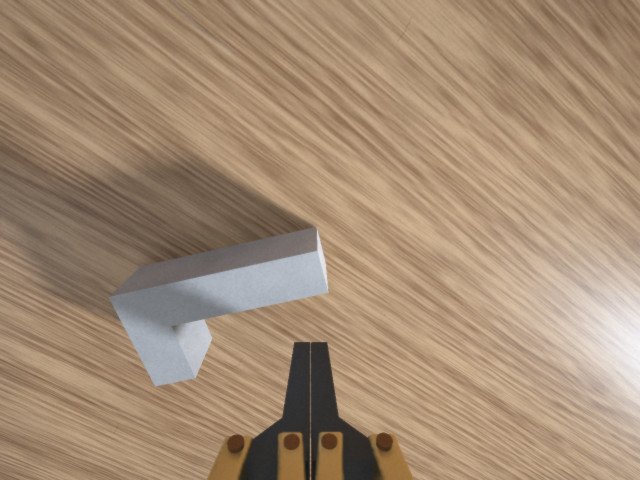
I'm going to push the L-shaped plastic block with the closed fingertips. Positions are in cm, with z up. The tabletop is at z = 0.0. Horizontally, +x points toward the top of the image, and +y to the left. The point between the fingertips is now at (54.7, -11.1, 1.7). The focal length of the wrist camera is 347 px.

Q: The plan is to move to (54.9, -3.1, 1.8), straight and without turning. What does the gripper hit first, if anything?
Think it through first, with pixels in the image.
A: Path of the gripper's tip: (310, 357) to (108, 358)
Height above the table: 1.7 cm to 1.8 cm
After 3.9 cm, a finger hits the L-shaped plastic block at (194, 378).
Answer: The L-shaped plastic block
